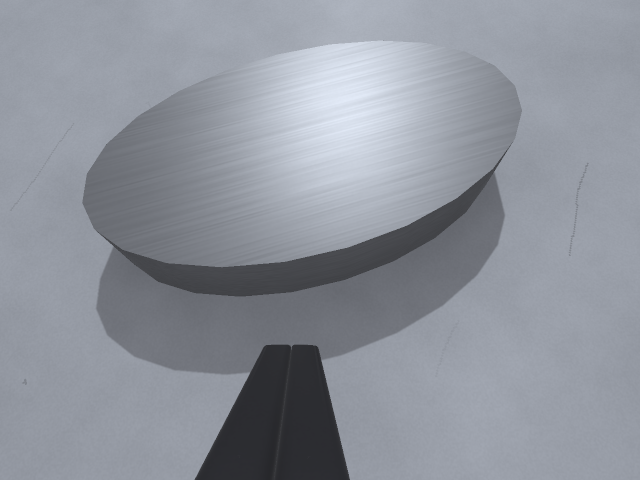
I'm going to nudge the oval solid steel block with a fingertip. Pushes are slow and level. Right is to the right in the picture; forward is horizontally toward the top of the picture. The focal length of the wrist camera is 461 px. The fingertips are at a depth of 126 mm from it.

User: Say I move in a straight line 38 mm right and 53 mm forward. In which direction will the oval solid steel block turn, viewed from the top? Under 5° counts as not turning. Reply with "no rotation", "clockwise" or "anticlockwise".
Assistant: anticlockwise
